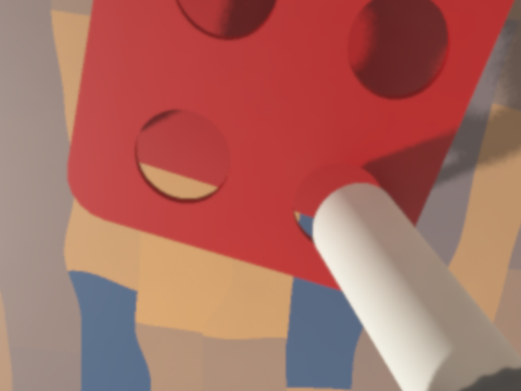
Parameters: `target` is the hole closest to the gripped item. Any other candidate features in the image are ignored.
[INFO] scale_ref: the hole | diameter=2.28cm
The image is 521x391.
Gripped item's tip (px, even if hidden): (353, 223)
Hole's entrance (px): (339, 208)
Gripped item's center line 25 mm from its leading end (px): (387, 271)
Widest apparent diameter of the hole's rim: 91 px
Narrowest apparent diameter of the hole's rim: 86 px
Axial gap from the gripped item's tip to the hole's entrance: 6 mm
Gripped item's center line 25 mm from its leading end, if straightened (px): (359, 271)
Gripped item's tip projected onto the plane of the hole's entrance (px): (352, 214)
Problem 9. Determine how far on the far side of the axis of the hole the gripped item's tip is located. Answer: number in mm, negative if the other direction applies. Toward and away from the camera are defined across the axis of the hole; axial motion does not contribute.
2
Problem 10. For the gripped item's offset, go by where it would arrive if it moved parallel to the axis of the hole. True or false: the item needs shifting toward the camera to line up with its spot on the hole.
True
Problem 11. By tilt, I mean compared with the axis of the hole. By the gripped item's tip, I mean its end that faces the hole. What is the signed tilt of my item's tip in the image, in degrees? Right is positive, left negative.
-14°
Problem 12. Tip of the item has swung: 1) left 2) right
1
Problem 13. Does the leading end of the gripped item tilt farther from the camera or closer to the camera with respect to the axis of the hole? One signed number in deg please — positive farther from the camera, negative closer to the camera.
-2
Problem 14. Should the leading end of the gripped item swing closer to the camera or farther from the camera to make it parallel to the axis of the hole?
Farther
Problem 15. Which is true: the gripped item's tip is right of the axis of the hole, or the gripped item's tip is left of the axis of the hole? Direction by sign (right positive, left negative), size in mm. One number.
3
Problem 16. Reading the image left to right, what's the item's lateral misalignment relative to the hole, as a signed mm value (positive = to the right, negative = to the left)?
+3 mm
